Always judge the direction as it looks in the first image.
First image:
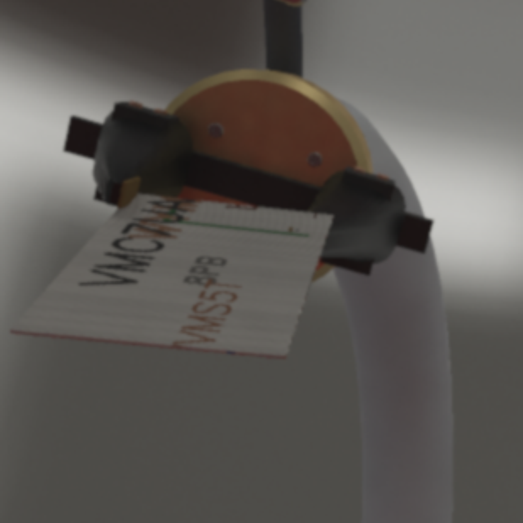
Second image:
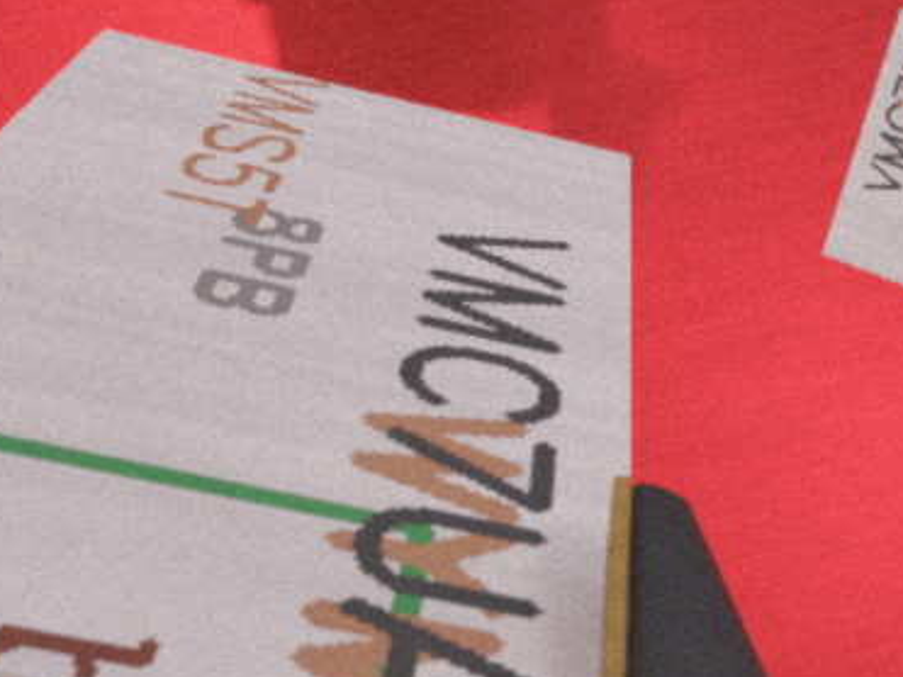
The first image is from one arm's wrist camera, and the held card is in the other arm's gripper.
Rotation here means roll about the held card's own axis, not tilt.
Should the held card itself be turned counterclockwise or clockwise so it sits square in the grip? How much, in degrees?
Clockwise, 10°
